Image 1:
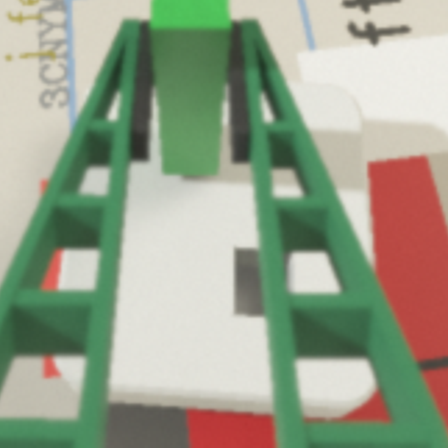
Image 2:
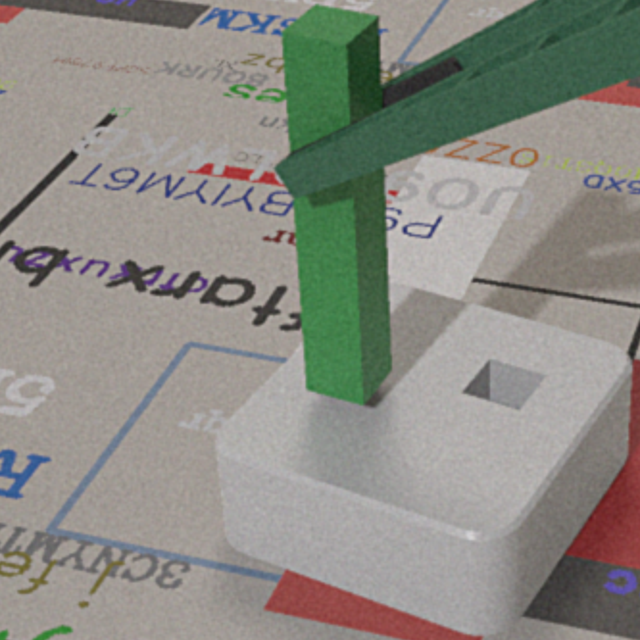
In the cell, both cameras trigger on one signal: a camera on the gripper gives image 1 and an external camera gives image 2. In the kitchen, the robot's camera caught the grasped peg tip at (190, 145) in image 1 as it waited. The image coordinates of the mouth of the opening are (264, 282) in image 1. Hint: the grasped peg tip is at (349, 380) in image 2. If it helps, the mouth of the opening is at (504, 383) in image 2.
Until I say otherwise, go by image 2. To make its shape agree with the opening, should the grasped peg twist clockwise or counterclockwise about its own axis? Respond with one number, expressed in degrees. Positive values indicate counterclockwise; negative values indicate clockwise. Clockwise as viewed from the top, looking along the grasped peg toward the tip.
-3
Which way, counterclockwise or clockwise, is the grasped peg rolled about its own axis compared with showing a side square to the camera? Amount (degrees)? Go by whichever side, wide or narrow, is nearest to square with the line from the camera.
29° clockwise
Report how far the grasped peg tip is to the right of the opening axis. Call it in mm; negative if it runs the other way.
-22.9
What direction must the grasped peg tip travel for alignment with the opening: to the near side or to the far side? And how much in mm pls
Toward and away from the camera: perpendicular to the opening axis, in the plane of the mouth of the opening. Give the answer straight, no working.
1.8 mm to the far side
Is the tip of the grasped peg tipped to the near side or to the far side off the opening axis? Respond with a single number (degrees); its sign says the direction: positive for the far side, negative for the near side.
0
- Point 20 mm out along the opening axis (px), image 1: (273, 253)
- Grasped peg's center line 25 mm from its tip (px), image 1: (190, 91)
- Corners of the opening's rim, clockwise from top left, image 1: (234, 246), (293, 250), (295, 320), (232, 315)
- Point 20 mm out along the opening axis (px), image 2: (505, 271)
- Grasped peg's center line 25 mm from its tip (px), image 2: (341, 236)
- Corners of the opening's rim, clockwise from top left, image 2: (489, 358), (547, 375), (519, 410), (461, 392)
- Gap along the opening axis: 2.7 mm
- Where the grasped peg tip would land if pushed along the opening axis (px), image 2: (350, 394)
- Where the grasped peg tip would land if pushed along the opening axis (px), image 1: (190, 150)
